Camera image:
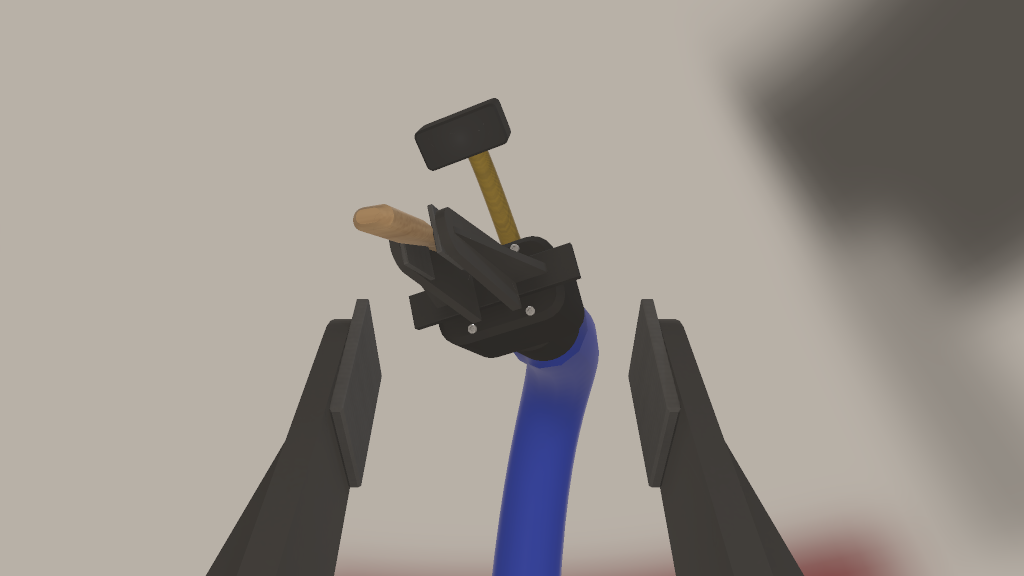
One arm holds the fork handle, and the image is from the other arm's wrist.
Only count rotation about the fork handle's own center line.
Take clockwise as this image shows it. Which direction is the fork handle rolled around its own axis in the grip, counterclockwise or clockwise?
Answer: Clockwise
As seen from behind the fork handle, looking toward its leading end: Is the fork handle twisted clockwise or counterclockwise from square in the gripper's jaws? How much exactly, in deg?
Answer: Counterclockwise, 11°
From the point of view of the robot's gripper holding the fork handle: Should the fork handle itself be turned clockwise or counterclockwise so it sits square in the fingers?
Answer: Clockwise
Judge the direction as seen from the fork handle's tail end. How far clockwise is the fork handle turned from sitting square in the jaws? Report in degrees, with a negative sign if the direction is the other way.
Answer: -11
